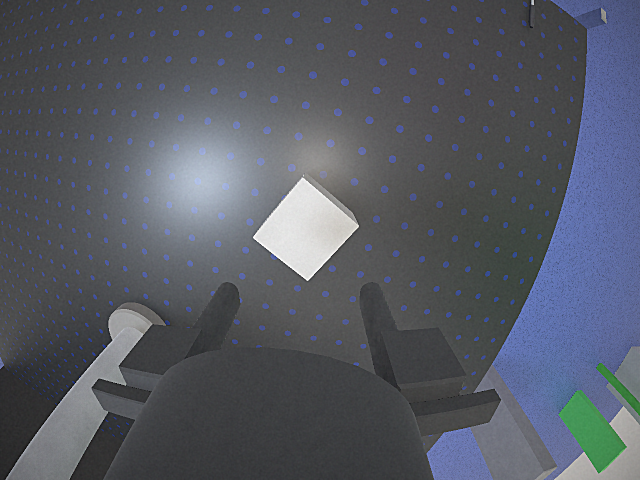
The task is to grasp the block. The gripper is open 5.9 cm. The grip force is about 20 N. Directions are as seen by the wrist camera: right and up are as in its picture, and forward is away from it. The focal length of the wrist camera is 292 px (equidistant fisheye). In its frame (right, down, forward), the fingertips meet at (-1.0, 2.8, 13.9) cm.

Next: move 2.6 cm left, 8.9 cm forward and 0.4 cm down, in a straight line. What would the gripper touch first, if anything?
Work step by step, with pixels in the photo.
Path of the gripper's tip: (298, 298) to (274, 280)
Height above the table: 14.0 cm to 5.6 cm
Nothing is in the way.
Answer: Nothing

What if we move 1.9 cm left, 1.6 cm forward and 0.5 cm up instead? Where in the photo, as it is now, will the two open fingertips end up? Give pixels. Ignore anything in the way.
(215, 281) and (320, 282)

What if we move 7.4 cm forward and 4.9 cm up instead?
(266, 212) and (346, 211)
